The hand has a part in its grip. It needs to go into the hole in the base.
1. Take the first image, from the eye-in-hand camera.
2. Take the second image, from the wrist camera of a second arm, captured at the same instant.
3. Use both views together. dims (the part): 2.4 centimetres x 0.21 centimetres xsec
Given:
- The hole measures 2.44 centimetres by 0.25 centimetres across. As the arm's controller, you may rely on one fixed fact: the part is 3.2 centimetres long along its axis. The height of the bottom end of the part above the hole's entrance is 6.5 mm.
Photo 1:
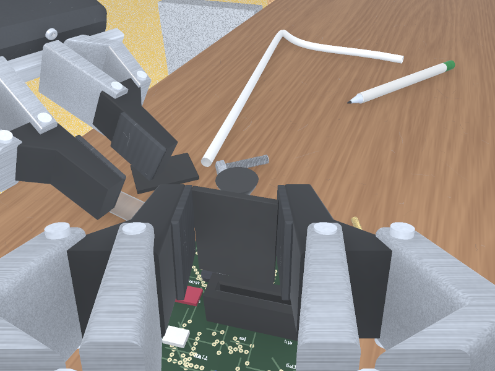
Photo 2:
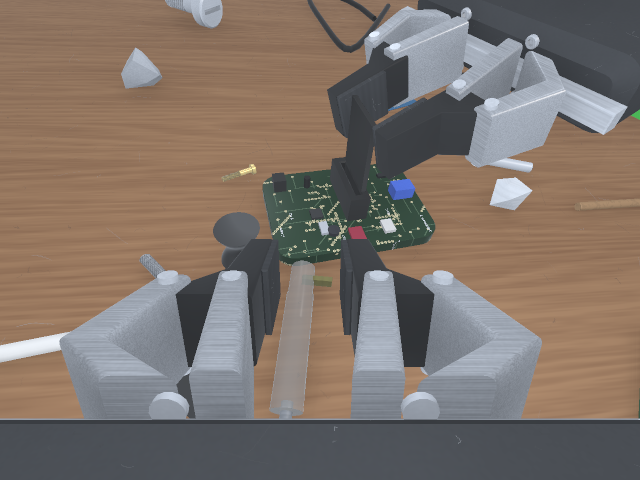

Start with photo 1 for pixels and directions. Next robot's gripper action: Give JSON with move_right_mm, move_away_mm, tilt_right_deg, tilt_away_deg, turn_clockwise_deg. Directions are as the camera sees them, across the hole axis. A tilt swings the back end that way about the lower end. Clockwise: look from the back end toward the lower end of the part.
{"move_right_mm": 5.6, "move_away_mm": -2.4, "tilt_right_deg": -2, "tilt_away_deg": -1, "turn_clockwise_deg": 0}
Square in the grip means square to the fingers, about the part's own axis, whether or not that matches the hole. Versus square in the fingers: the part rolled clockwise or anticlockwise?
clockwise
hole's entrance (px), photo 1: (254, 293)
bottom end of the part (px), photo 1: (236, 274)
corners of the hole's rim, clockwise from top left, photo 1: (219, 282), (293, 297), (292, 304), (217, 288)
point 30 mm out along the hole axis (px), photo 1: (253, 224)
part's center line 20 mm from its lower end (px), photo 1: (235, 227)
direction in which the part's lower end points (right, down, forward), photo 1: [0.00, 0.80, 0.60]
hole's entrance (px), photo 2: (350, 177)
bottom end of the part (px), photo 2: (355, 174)
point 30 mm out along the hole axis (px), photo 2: (360, 121)
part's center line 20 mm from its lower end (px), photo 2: (360, 136)
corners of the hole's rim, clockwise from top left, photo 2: (340, 162), (345, 161), (361, 193), (356, 194)
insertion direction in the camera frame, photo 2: [-0.06, 0.64, 0.77]
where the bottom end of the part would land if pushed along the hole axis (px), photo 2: (353, 185)
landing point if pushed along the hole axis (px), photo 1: (237, 287)
